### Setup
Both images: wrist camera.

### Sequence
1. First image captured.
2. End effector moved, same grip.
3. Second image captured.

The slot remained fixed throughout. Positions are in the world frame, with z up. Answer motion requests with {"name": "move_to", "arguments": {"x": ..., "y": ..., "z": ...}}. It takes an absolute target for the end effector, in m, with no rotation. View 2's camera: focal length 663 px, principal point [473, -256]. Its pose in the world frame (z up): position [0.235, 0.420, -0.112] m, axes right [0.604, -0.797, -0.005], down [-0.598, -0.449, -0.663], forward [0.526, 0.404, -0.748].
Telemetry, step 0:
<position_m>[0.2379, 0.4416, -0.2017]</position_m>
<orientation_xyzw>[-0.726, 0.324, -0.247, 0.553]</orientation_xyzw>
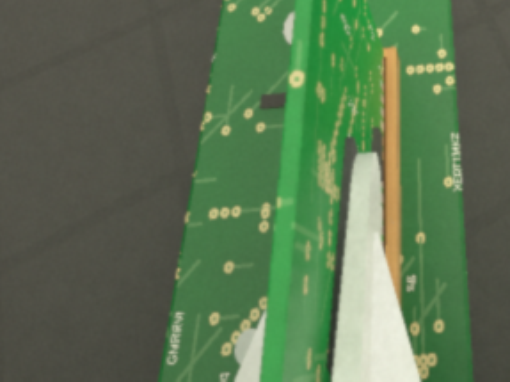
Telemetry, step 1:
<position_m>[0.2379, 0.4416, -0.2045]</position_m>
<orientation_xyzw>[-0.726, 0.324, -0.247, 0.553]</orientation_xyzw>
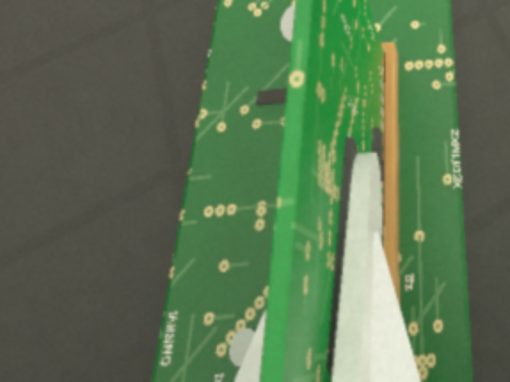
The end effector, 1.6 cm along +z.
{"name": "move_to", "arguments": {"x": 0.2379, "y": 0.4416, "z": -0.1885}}

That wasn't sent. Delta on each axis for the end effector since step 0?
[0.0000, 0.0000, -0.0028]

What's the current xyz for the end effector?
[0.2379, 0.4416, -0.2045]
